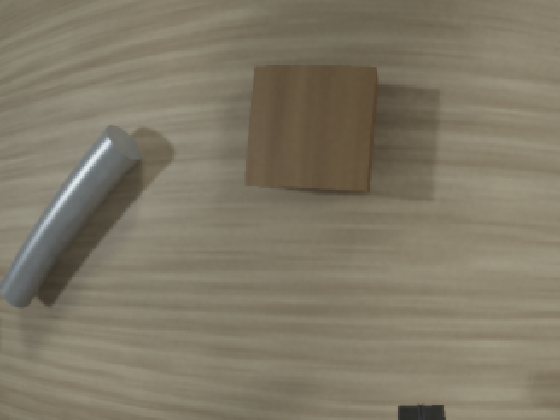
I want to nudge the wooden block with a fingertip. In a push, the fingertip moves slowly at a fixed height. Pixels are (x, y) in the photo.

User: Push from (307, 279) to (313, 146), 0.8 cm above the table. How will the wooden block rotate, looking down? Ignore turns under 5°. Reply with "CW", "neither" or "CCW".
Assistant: neither
